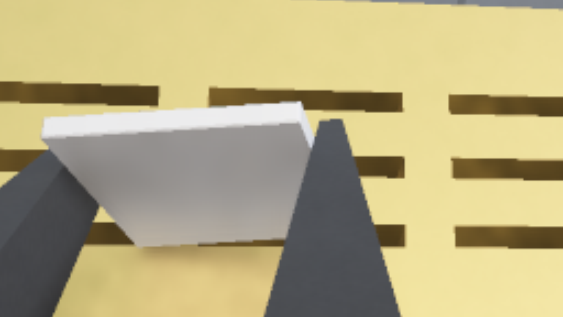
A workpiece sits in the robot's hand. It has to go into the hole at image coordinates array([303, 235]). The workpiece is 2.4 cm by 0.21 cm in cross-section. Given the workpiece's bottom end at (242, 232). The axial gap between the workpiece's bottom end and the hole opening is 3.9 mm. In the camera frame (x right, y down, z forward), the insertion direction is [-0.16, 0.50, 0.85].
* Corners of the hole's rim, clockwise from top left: (199, 223), (405, 225), (406, 247), (197, 246)
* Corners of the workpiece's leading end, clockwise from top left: (140, 230), (345, 217), (345, 235), (138, 247)
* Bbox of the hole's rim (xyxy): [197, 223, 406, 247]
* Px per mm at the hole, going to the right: 8.4
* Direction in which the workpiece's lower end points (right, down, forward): [0.05, 0.52, 0.85]
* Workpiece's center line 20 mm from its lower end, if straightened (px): (243, 170)
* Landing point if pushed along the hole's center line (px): (242, 243)
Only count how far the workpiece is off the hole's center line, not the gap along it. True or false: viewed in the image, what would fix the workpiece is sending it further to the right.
True
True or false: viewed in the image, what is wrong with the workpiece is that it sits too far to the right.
False
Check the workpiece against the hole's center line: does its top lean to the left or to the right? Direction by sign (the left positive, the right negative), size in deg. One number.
12
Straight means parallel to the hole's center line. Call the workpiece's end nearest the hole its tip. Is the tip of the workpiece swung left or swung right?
It's swung right.
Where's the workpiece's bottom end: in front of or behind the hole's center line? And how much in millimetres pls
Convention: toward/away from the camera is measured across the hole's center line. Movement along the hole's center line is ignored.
In front, 1 mm
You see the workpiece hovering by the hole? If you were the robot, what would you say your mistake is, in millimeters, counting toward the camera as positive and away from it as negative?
+1 mm
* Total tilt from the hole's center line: 12 degrees
